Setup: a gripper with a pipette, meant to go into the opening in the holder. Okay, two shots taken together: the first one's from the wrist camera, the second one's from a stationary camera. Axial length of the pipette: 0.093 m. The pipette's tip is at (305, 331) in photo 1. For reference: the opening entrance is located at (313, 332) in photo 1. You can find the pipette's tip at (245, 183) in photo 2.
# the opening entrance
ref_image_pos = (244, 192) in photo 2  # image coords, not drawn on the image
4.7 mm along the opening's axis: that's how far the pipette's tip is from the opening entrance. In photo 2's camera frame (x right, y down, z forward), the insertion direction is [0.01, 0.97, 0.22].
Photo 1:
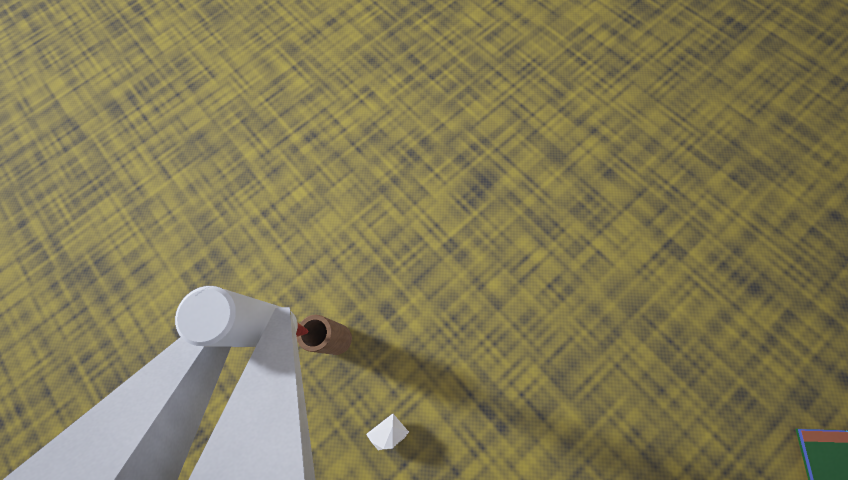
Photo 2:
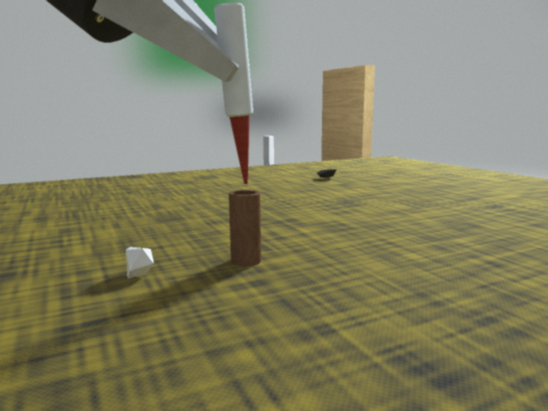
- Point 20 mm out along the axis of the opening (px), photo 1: (298, 328)
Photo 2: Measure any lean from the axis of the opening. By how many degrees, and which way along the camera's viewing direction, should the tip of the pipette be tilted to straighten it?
3° toward the camera
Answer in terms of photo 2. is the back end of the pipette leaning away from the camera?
no
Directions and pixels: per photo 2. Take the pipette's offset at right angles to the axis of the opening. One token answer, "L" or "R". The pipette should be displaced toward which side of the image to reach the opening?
L
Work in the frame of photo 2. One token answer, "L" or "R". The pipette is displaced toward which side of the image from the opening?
R
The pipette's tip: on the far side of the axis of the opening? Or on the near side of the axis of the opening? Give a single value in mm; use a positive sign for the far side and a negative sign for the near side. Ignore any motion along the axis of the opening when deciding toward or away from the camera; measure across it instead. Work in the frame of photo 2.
2
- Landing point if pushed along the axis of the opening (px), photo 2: (246, 191)
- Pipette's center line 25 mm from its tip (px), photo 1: (289, 328)
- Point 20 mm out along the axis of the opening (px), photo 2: (243, 157)
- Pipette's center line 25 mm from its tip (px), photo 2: (241, 139)
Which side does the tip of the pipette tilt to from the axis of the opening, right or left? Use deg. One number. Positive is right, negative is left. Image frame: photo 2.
4
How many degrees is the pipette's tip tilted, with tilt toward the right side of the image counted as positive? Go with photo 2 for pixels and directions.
4°
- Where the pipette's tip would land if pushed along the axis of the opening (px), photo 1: (309, 332)
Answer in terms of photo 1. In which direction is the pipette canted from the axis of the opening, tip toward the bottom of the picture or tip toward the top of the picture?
Up
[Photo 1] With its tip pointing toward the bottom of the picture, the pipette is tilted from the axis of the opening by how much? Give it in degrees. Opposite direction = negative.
-2
